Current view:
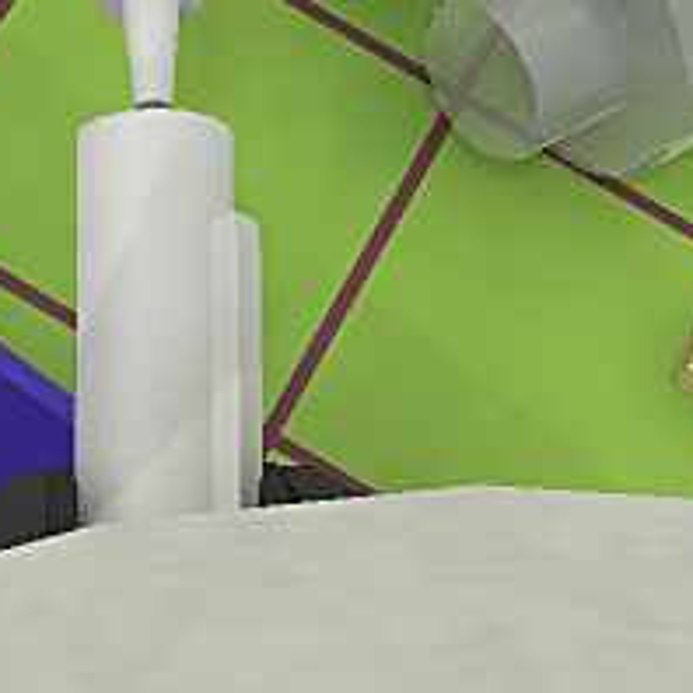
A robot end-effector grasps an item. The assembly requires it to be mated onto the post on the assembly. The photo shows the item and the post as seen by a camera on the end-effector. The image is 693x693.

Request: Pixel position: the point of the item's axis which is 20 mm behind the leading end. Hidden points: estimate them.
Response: [155, 364]

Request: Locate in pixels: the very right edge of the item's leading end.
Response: [231, 130]

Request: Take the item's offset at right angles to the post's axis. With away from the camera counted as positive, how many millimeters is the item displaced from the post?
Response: -3 mm

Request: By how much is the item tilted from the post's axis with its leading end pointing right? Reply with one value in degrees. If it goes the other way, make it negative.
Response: 1

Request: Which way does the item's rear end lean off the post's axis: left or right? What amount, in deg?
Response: 1° left

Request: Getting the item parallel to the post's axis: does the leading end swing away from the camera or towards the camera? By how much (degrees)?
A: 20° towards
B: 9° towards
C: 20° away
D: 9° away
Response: D

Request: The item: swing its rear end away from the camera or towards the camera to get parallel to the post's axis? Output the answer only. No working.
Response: Towards

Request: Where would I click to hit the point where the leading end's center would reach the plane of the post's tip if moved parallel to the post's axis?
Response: [153, 90]

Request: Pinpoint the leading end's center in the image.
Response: [154, 131]

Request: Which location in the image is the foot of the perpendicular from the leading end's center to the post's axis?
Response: [154, 148]

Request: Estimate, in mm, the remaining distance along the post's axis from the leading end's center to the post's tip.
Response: 4 mm

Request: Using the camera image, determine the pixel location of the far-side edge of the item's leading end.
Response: [154, 153]

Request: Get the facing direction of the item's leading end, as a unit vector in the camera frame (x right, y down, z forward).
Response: [0.00, -0.99, 0.17]
